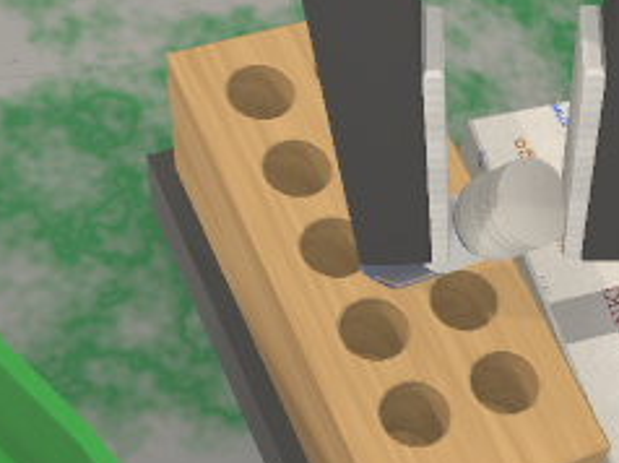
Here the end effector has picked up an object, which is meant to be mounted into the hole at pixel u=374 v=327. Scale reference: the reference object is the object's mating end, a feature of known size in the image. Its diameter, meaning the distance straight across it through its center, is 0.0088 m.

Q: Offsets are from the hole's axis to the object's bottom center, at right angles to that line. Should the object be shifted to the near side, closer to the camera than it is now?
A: Yes

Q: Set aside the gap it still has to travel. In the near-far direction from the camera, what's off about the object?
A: It's too far from the camera.

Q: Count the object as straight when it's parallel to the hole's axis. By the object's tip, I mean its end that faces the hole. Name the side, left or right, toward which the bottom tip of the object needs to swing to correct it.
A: right

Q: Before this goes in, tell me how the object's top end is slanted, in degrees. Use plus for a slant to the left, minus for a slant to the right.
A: -26°

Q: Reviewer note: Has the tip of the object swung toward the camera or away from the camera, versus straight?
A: The tip has swung 14° away from the camera.

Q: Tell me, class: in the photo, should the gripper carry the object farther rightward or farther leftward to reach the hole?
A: It should carry it farther rightward.
